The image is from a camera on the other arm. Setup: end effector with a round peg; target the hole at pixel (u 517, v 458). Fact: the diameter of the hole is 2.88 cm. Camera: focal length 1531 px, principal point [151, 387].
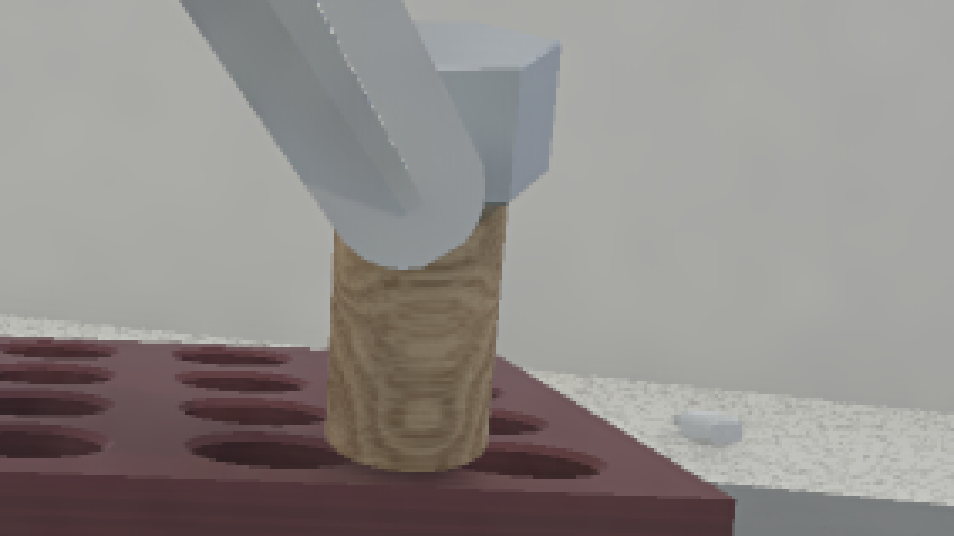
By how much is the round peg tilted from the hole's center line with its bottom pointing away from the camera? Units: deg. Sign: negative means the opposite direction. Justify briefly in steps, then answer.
If it were straight, the round peg would be seen about 79° from end-on
It's seen about 64° from end-on
Its top leans 79 - 64 = 15° toward the camera, so its bottom points away from the camera
So: 15
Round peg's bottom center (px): [405, 435]
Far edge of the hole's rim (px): [515, 443]
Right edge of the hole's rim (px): [600, 465]
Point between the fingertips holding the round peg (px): [441, 245]
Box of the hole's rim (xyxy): [436, 442, 600, 476]
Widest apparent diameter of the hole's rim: 164 px
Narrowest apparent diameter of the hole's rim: 31 px
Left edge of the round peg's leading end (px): [326, 429]
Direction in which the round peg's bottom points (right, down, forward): [0.01, 0.91, 0.41]
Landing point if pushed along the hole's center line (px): [403, 464]
